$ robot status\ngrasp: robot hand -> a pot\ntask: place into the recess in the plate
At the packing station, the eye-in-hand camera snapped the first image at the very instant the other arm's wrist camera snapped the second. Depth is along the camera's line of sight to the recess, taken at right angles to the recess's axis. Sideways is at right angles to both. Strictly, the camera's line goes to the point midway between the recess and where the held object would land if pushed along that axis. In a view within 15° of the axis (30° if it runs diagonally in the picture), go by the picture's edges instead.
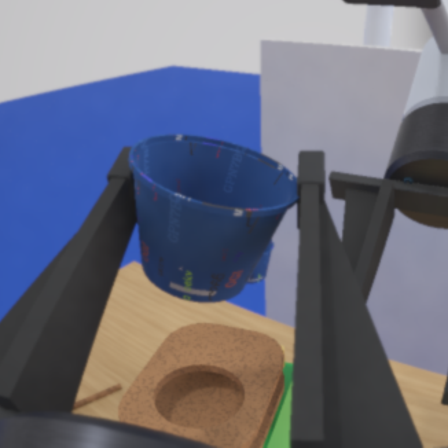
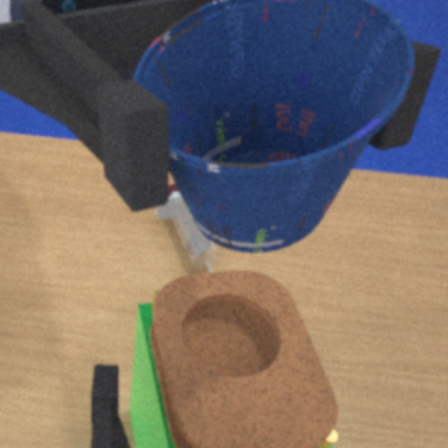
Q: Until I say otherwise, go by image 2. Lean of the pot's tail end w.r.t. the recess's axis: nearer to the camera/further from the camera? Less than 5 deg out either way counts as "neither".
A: nearer
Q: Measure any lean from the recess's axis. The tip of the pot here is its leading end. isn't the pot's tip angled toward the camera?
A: no
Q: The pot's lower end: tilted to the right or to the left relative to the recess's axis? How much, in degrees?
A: right, 10 deg
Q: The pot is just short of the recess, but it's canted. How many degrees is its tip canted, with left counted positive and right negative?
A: -10°
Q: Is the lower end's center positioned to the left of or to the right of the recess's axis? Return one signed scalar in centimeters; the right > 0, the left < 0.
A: -0.7
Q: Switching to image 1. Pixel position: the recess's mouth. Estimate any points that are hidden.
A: x=198, y=394
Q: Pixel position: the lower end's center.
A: x=194, y=269
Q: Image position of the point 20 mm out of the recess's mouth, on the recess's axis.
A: x=193, y=361
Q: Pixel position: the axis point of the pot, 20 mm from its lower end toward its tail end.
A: x=204, y=221
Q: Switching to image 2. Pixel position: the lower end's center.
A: x=256, y=198
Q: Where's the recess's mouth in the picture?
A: x=231, y=333
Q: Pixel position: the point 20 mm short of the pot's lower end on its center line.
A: x=259, y=142
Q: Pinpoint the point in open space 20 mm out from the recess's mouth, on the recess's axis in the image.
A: x=242, y=303
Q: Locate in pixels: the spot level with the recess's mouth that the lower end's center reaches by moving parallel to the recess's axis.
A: x=213, y=330
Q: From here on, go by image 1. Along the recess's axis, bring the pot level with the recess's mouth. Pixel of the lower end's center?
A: x=211, y=401
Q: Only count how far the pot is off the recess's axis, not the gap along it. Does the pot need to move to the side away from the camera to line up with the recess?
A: Yes
